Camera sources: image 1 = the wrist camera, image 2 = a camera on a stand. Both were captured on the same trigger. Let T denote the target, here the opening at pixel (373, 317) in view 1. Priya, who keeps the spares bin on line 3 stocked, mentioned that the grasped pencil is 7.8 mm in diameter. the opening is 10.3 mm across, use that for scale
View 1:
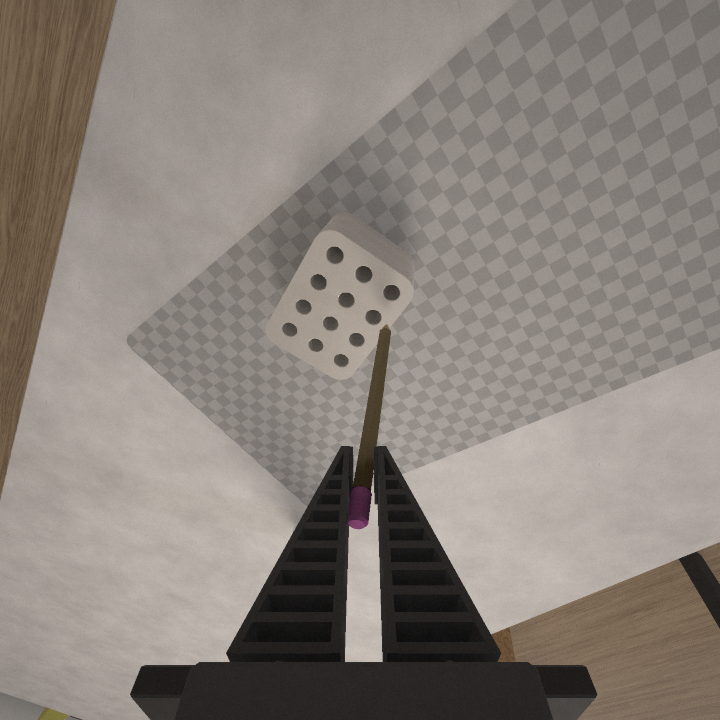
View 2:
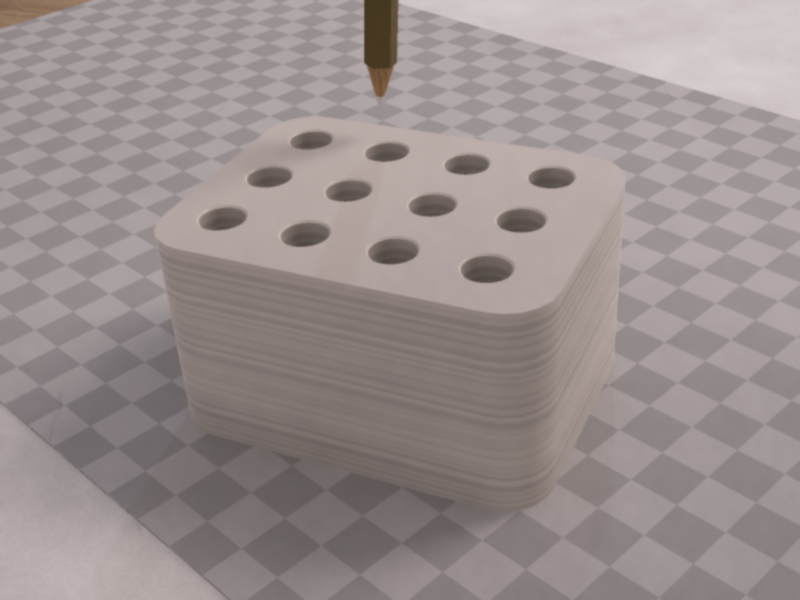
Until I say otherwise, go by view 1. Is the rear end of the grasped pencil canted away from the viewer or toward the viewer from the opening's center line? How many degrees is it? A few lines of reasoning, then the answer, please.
If it were straight, the grasped pencil would be seen about 27° from end-on
It's seen about 31° from end-on
Its rear end leans 31 - 27 = 4° away from the viewer, so its leading end points toward the viewer
Answer: 4 deg away
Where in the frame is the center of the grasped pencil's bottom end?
[386, 323]
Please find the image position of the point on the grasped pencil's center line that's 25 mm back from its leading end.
[383, 346]
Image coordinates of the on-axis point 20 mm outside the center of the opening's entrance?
[370, 332]
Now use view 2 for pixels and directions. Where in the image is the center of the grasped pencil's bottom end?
[379, 105]
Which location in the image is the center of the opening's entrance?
[386, 151]
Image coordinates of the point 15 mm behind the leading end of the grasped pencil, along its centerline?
[380, 45]
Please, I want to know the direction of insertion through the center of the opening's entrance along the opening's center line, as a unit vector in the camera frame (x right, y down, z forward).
[0.05, 0.83, 0.55]
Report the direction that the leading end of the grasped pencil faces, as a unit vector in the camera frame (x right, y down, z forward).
[-0.03, 0.83, 0.55]
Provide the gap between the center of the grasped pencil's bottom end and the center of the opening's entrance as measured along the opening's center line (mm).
7.8
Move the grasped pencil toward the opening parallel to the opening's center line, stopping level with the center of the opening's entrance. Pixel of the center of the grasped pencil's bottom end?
[381, 134]
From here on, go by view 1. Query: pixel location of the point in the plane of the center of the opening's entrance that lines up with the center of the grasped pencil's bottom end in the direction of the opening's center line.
[387, 318]
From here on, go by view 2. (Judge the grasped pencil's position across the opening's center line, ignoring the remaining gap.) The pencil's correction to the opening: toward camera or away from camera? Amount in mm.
Toward camera, 9.1 mm.
